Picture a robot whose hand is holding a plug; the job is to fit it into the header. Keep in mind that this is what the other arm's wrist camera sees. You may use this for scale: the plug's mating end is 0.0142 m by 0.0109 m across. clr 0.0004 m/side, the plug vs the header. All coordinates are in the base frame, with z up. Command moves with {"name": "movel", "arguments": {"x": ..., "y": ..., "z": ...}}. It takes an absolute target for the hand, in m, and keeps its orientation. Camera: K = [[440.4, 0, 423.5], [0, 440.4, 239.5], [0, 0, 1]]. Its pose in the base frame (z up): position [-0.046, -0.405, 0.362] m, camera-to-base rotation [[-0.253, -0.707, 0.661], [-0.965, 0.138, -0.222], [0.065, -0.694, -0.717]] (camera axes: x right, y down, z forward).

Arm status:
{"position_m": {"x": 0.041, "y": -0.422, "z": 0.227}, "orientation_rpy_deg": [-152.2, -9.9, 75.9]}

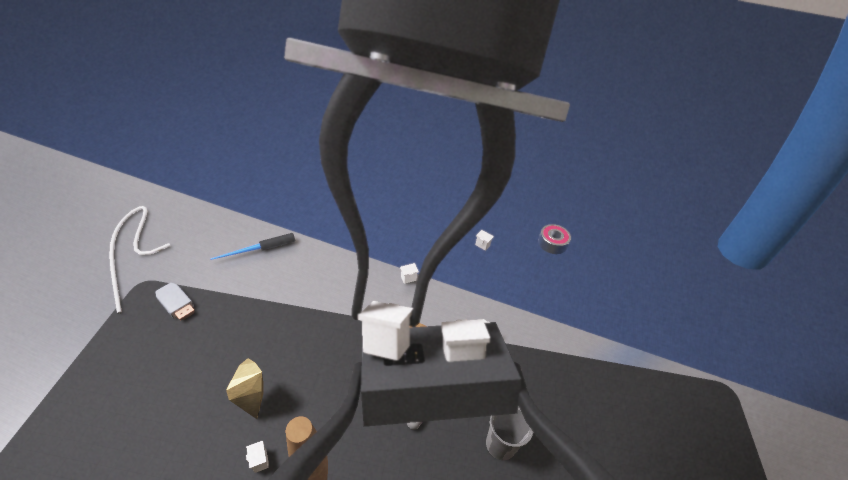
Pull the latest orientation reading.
[-152.2, -9.9, 75.9]
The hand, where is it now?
{"x": 0.041, "y": -0.422, "z": 0.227}
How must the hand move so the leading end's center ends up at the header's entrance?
{"name": "movel", "arguments": {"x": 0.039, "y": -0.428, "z": 0.224}}
